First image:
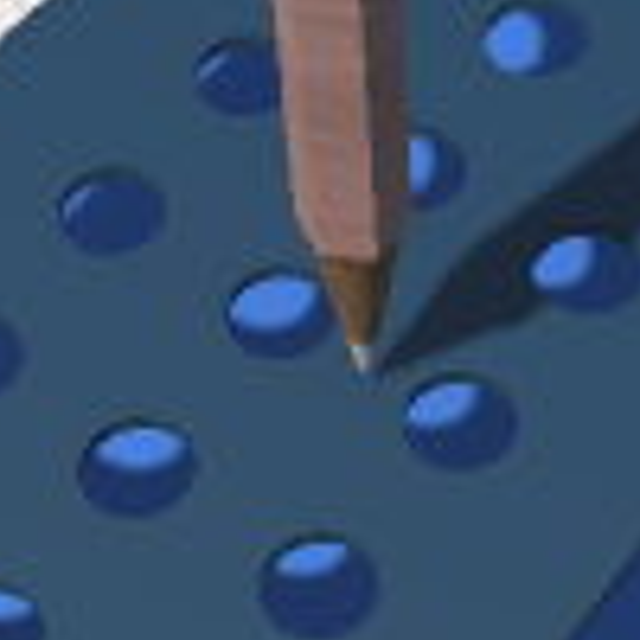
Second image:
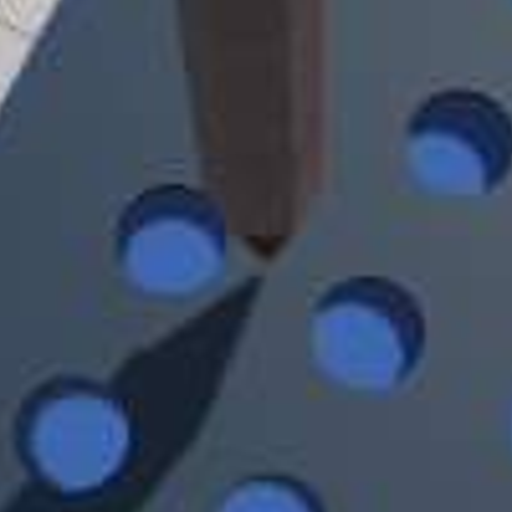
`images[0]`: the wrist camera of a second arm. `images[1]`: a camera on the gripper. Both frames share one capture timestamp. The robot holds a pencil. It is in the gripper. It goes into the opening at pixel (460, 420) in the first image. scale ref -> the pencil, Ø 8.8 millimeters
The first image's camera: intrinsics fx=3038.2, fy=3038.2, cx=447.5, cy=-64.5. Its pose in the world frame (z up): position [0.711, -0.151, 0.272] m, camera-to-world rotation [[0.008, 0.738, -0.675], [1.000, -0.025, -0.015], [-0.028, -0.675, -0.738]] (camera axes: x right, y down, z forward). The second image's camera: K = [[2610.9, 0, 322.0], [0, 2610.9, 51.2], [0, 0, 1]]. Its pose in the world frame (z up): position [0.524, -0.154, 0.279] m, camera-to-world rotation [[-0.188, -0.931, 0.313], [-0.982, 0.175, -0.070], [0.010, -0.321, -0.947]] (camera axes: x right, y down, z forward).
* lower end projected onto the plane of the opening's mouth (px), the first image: [366, 382]
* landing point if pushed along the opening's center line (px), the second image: [268, 265]
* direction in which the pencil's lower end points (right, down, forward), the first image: [0.02, 0.66, 0.75]
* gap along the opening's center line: 2.1 mm
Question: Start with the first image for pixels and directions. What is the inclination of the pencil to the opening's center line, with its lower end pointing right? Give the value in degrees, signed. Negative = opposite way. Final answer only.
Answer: 0
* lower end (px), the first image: [365, 367]
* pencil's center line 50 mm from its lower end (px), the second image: [252, 46]
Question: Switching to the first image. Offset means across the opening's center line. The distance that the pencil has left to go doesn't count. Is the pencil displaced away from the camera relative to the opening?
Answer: Yes
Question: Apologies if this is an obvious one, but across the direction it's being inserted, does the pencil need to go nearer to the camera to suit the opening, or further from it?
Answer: nearer
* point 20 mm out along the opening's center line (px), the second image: [159, 170]
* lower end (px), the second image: [267, 259]
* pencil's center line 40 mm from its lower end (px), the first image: [340, 44]
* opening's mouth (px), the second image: [171, 238]
